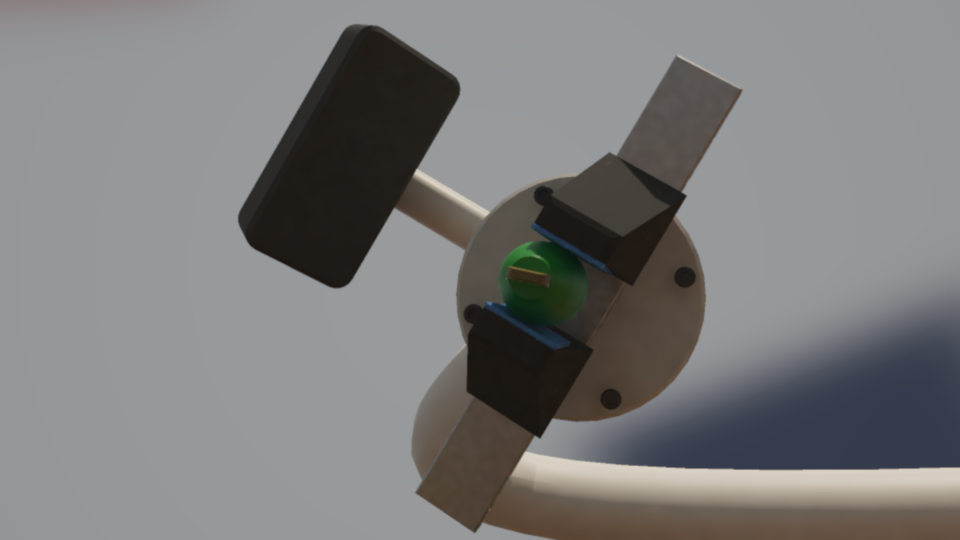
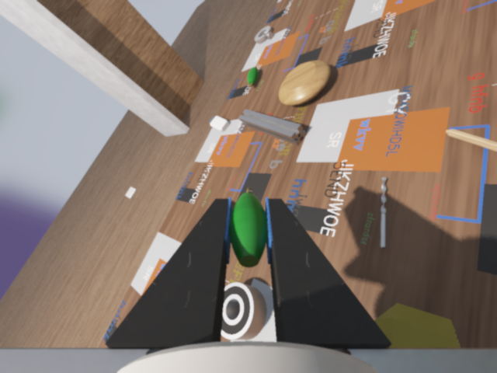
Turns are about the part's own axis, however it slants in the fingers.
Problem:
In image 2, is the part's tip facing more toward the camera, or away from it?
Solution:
away

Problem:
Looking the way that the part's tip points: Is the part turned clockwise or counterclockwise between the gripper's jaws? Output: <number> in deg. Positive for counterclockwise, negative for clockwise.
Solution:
-18
